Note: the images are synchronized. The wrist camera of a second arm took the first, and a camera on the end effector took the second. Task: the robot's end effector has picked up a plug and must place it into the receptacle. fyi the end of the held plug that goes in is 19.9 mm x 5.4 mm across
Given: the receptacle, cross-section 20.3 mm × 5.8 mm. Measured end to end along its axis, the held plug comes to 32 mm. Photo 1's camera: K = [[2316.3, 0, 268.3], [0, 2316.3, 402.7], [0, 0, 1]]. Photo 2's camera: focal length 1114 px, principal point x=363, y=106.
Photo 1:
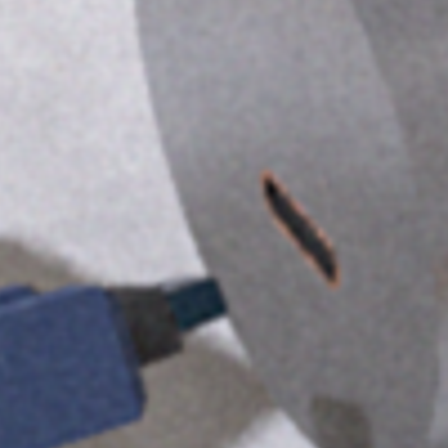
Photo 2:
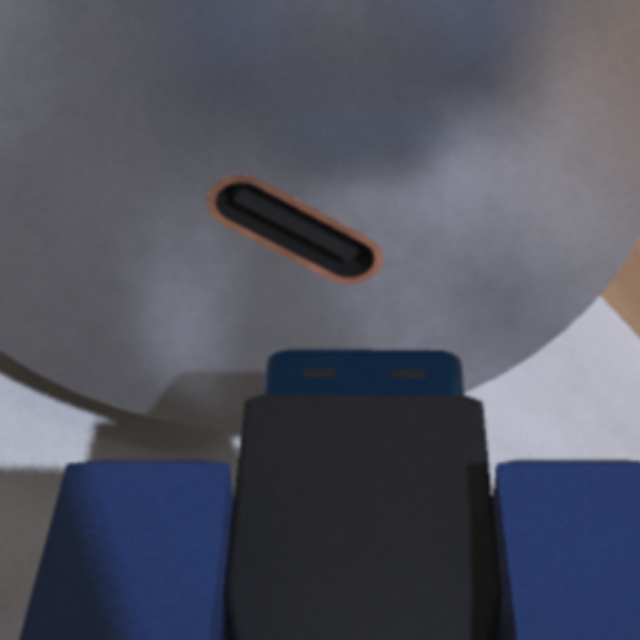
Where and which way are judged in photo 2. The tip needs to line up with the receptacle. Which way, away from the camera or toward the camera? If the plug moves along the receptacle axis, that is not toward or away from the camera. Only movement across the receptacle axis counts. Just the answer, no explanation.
Toward
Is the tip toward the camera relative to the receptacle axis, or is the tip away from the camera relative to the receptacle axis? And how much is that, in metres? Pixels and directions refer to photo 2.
0.0031 m away
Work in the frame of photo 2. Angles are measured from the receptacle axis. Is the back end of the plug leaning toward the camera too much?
No
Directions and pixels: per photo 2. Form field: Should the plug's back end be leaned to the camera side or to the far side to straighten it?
The back end should be leaned 2° to the camera side.
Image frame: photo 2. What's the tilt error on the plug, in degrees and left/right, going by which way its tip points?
2° right
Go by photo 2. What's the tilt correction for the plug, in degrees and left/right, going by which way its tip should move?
2° left
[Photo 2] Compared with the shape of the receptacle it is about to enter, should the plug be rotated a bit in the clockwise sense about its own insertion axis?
Yes
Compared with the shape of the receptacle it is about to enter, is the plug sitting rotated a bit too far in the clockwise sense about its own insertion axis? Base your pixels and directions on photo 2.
No
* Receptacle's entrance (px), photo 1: x=299, y=228
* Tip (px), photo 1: x=202, y=295
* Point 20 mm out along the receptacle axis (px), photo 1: x=154, y=278
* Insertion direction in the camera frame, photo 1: [0.90, -0.33, 0.30]
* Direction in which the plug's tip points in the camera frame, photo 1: [0.89, -0.36, 0.27]
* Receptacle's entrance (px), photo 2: x=296, y=231
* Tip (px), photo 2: x=364, y=365
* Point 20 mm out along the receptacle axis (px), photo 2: x=291, y=367
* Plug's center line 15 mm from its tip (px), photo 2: x=363, y=496
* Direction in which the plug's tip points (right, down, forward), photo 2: [0.01, -0.60, 0.80]
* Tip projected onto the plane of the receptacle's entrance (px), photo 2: x=360, y=252
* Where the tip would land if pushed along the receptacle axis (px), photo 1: x=327, y=252
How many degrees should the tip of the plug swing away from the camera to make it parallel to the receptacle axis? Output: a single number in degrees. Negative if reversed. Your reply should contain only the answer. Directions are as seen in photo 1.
2
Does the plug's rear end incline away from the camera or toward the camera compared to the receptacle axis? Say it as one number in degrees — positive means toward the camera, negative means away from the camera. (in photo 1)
-2
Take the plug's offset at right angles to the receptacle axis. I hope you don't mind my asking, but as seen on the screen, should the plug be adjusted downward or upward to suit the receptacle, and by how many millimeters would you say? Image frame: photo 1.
Upward, 3.9 mm
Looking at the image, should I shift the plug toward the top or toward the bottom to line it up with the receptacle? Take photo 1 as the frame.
Shift it toward the top of the image.
